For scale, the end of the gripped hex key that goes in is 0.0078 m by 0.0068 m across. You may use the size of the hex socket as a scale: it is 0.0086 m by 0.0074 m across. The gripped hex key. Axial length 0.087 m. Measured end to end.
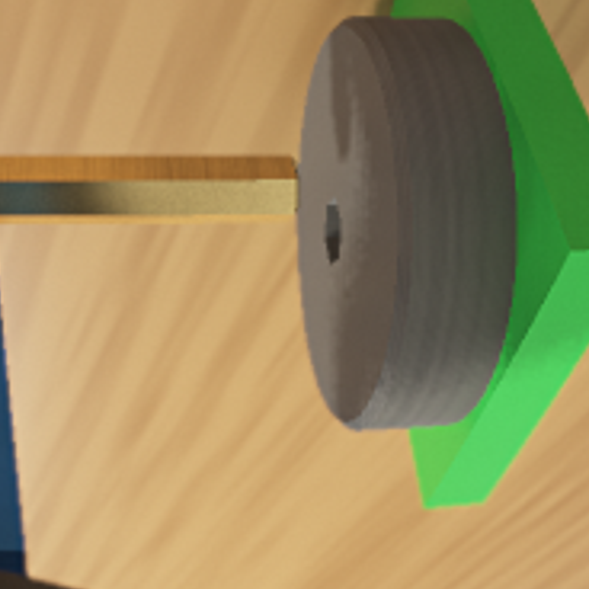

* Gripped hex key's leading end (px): (293, 188)
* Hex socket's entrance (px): (332, 231)
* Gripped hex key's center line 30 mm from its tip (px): (27, 190)
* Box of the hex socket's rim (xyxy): [324, 198, 341, 264]
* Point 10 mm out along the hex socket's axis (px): (251, 232)
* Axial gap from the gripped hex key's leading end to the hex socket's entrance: 6 mm
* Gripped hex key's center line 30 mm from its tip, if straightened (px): (27, 190)
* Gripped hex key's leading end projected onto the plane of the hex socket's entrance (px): (346, 188)
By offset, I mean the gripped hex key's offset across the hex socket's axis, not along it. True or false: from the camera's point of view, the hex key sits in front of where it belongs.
True
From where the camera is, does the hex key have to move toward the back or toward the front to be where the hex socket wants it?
back
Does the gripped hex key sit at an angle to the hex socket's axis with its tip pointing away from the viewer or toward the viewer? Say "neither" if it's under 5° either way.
neither
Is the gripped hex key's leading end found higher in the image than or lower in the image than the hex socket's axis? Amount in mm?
Higher, 5 mm
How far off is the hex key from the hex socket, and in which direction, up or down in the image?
5 mm up
